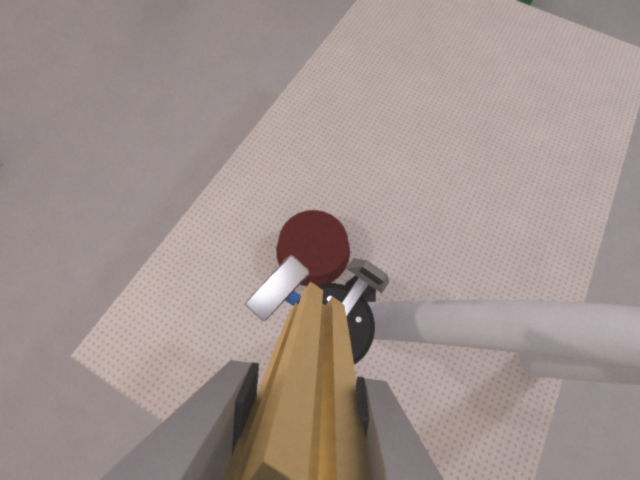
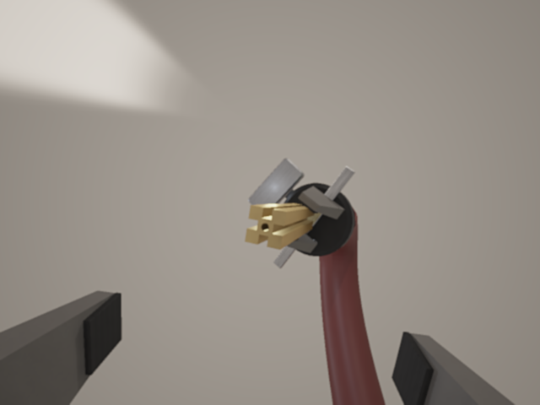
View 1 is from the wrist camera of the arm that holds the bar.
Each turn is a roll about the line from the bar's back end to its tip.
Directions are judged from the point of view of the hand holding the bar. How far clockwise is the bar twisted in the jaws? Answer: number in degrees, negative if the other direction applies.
27
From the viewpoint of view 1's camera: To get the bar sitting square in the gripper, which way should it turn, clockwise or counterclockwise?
Counterclockwise
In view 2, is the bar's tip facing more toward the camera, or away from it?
Toward
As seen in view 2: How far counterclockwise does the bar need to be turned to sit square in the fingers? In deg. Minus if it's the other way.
-27
